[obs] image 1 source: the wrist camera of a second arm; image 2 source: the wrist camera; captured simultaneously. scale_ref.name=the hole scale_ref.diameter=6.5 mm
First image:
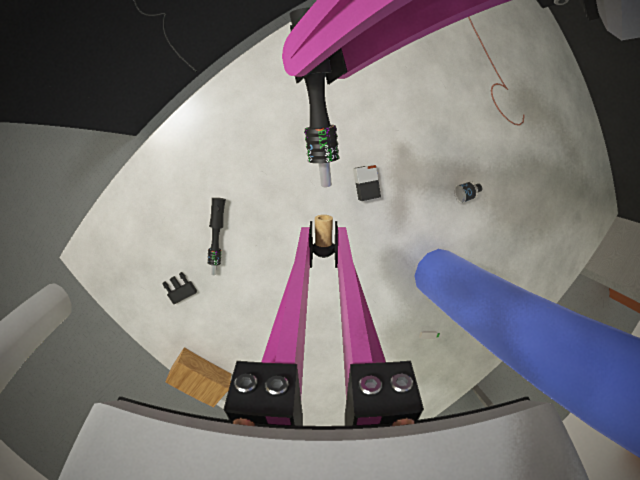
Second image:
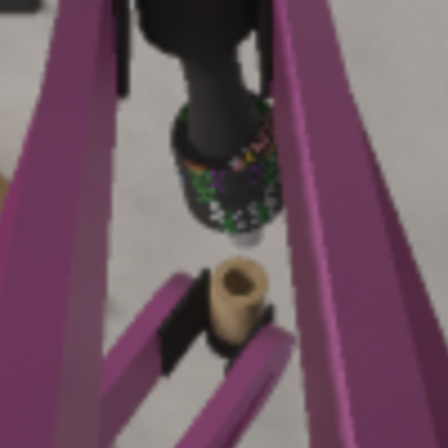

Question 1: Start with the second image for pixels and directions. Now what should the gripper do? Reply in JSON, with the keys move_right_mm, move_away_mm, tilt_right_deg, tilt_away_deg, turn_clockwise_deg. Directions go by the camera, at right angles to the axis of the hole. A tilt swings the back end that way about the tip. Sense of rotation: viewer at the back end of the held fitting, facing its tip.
{"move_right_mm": -1.0, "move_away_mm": 1.3, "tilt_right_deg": 7, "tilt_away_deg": 0, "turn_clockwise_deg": 0}

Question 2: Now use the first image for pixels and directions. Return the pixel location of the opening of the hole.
x=323, y=217

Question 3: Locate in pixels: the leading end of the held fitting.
x=326, y=185

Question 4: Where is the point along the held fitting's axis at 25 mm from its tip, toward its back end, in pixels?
x=321, y=141

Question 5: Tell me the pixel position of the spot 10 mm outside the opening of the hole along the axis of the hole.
x=323, y=201

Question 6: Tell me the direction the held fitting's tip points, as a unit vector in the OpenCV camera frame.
[0.10, 0.86, 0.50]

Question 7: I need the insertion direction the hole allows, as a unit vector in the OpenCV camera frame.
[0.00, 0.90, 0.44]

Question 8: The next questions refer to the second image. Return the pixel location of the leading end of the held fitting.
x=246, y=234

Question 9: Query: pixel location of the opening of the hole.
x=239, y=281

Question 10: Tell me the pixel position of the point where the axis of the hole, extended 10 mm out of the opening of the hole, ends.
x=240, y=255

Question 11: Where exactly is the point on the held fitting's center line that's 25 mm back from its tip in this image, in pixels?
x=230, y=156

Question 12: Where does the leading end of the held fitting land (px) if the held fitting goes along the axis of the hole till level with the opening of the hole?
x=244, y=287

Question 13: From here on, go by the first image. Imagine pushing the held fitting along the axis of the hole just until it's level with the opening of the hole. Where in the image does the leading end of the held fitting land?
x=326, y=218

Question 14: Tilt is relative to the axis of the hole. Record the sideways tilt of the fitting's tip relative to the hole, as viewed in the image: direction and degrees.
Right, 6°

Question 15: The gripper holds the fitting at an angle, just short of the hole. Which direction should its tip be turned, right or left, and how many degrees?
Left, 6 degrees
